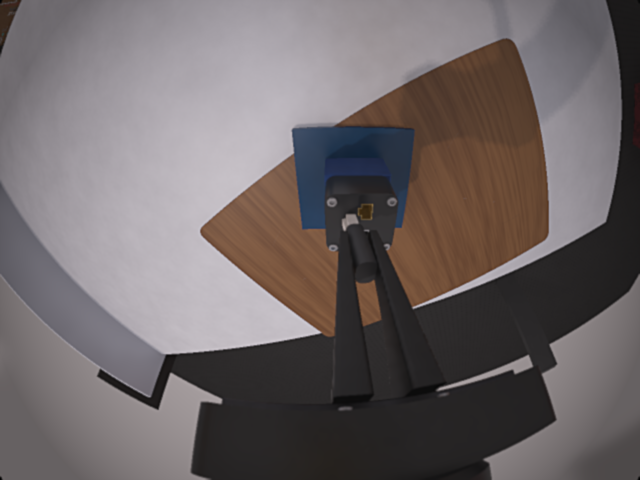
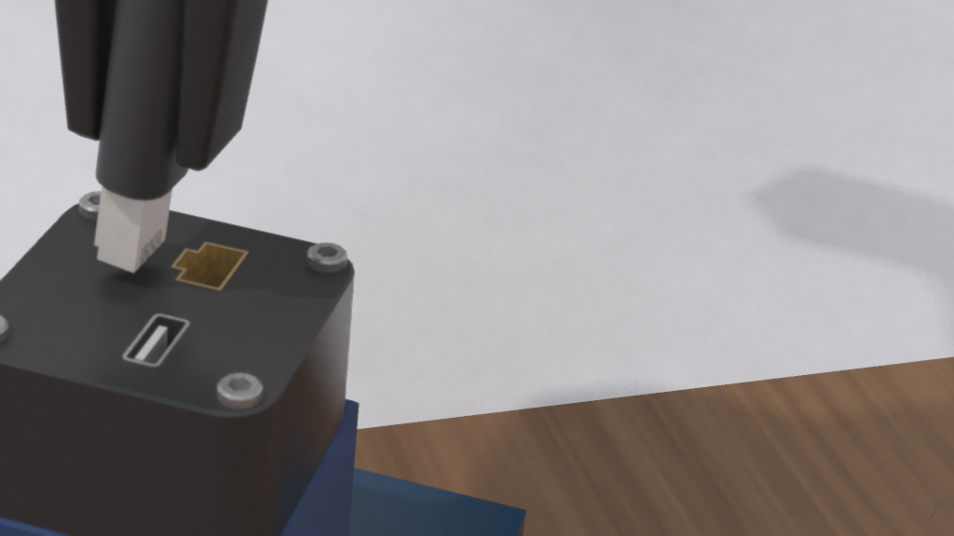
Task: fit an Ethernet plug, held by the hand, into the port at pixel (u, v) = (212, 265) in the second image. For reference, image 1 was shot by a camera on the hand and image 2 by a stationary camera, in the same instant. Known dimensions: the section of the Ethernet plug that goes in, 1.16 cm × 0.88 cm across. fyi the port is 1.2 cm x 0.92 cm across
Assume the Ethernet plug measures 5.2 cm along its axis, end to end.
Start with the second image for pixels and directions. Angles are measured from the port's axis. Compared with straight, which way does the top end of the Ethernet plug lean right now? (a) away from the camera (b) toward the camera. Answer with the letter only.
b

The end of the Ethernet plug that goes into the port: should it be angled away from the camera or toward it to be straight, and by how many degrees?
Toward the camera, 2°

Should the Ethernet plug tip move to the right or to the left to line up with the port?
right

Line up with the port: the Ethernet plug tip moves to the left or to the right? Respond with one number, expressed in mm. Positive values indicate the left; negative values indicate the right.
-13.4

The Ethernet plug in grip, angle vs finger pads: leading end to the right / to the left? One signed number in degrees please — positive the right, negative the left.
-4

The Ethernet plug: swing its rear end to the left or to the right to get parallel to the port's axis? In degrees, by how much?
left, 7 deg

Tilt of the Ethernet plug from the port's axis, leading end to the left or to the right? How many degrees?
left, 7 deg
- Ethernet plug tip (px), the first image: (350, 221)
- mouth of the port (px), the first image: (366, 211)
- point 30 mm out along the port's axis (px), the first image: (372, 237)
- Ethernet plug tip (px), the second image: (131, 250)
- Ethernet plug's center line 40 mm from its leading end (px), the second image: (161, 37)
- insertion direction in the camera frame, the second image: [-0.10, 0.84, 0.53]
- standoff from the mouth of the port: 3.3 mm
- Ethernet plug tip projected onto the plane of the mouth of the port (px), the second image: (131, 267)
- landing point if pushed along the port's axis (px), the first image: (349, 218)

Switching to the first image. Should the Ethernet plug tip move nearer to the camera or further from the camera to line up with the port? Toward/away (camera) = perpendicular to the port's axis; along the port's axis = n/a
nearer

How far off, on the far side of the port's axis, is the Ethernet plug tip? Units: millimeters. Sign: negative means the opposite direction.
+3.6
